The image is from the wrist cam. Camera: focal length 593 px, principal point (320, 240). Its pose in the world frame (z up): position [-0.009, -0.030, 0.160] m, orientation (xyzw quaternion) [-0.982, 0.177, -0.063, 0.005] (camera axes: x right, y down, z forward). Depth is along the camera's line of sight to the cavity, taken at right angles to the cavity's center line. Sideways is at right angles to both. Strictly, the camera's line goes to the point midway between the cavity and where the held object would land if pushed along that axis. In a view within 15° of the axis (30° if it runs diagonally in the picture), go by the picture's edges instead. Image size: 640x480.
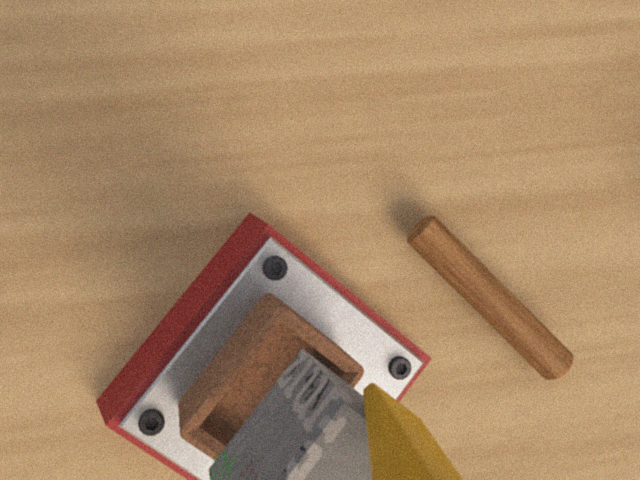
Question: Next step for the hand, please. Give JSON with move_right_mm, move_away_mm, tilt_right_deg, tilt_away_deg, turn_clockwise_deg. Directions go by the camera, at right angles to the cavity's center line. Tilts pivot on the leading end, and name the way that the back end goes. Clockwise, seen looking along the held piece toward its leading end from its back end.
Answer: {"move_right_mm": 0.0, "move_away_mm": 0.0, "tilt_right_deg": 0, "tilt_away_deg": 0, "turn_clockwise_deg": 0}

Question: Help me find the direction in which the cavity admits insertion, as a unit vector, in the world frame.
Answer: [-0.09, 0.14, -0.99]

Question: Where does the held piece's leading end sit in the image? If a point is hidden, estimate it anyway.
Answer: (292, 433)

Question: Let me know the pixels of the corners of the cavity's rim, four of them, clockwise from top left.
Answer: (283, 324), (347, 374), (268, 477), (199, 430)

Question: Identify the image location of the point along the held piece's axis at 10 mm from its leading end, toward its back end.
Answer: (303, 455)

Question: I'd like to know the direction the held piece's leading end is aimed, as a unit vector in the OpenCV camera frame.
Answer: [-0.25, -0.07, 0.97]

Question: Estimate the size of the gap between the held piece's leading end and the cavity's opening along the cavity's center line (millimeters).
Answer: 18.3 mm
